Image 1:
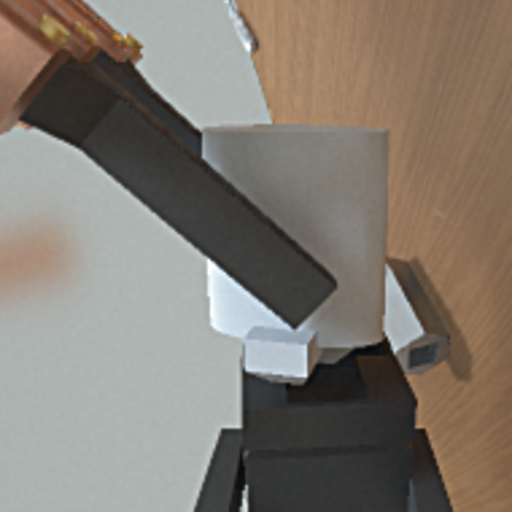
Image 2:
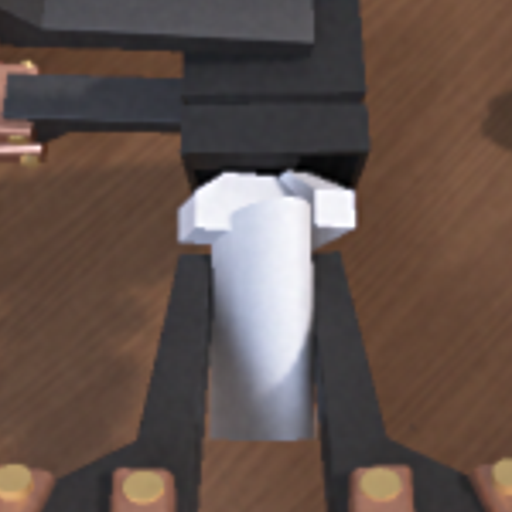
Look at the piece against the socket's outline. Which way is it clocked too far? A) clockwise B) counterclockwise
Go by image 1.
A

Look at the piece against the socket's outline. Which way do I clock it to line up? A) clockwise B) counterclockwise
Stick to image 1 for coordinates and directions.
B

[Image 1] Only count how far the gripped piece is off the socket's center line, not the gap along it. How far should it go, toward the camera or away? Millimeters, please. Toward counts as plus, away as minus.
-3 mm

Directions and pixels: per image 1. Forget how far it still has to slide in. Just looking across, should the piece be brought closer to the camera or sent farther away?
farther away

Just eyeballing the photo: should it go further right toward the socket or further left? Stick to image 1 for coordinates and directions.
It should go further right.
